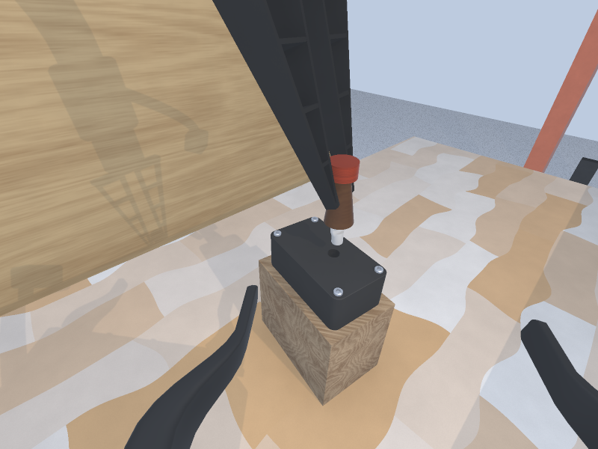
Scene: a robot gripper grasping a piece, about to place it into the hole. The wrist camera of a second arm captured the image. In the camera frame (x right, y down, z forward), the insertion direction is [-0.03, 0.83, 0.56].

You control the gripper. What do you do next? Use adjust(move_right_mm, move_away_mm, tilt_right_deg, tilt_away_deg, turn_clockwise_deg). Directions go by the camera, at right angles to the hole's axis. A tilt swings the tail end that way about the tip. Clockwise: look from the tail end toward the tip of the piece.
adjust(-1.4, 0.3, 2, 1, 0)
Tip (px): (337, 241)
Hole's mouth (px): (333, 253)
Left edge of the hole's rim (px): (327, 252)
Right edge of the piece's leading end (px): (342, 242)
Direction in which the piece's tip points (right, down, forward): [0.01, 0.82, 0.57]
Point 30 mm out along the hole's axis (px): (337, 219)
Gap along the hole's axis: 11.1 mm
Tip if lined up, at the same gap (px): (335, 241)
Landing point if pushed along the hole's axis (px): (335, 253)
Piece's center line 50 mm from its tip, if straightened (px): (344, 178)
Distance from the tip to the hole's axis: 1.5 mm
